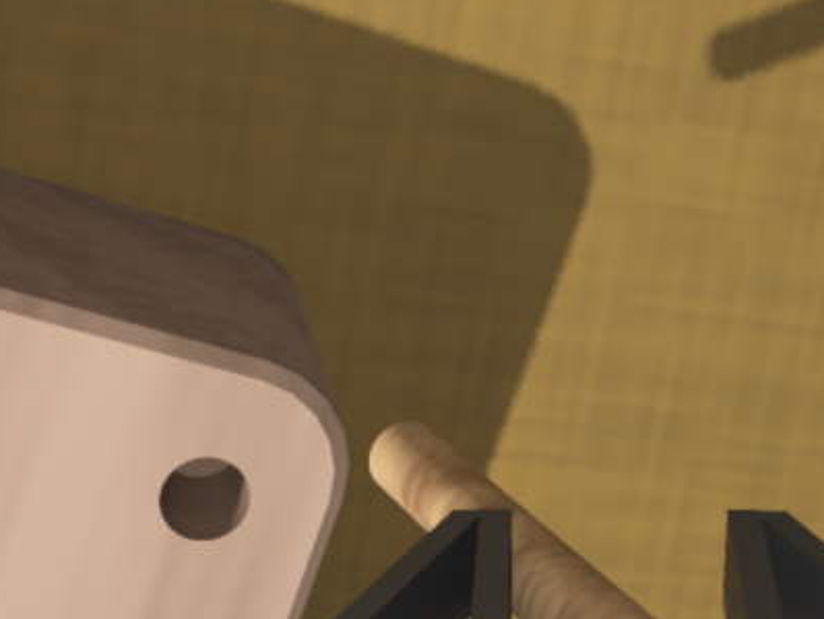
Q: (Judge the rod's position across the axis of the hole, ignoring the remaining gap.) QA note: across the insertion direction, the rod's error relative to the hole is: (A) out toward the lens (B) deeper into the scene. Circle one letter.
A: A
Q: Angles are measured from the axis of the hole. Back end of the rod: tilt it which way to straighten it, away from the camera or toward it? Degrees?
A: Toward the camera, 4°
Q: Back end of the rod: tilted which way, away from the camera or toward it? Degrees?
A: Away from the camera, 4°
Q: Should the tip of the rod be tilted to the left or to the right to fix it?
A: The tip should be tilted to the right.
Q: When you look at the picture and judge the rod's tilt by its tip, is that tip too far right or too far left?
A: The tip is too far left.
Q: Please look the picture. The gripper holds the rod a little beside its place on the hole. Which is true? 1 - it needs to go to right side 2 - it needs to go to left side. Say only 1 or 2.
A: 2
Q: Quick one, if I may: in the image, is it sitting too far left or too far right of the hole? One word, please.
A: right
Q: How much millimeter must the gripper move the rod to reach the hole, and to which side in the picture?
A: 15.6 mm to the left
